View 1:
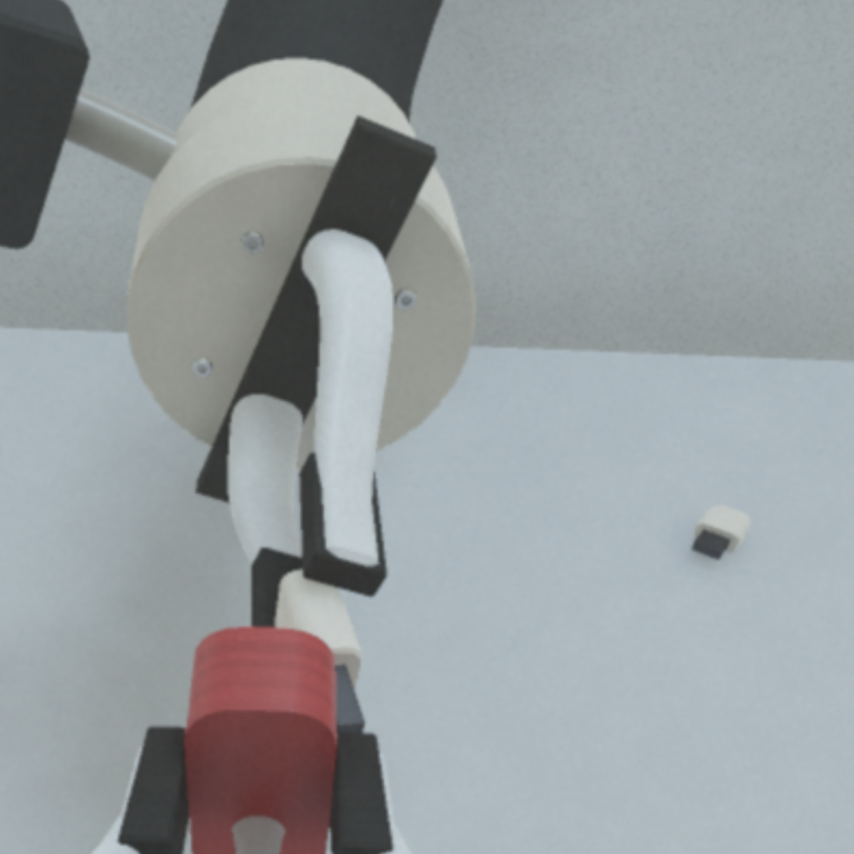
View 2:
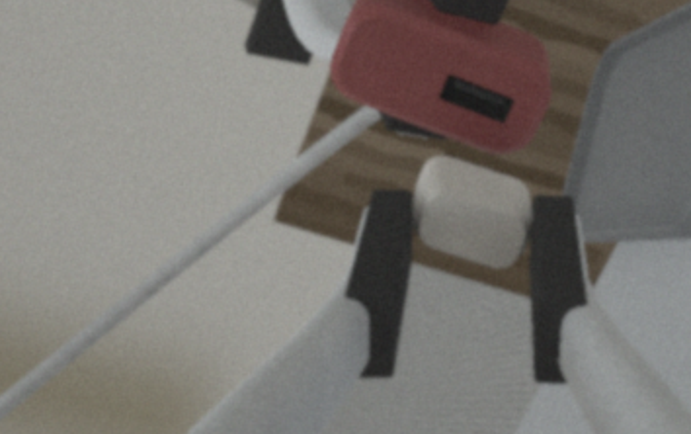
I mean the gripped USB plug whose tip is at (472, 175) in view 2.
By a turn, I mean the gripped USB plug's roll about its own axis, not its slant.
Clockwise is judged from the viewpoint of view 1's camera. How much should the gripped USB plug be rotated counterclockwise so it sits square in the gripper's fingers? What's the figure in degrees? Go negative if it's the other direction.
-17
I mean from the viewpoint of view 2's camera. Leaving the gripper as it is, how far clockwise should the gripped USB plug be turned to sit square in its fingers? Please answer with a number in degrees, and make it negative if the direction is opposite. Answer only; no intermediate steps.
-17
